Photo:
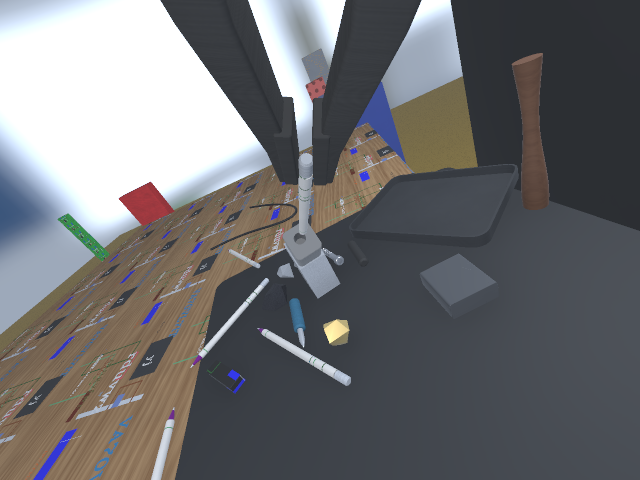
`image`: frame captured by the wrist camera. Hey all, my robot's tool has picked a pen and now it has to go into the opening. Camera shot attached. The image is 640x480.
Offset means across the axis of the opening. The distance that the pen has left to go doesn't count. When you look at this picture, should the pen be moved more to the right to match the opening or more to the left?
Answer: left
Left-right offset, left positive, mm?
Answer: -3 mm
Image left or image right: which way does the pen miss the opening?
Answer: Image right
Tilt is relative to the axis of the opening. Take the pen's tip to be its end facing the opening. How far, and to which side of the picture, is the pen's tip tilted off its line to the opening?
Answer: 4° to the left
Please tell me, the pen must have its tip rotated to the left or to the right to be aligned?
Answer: To the right.
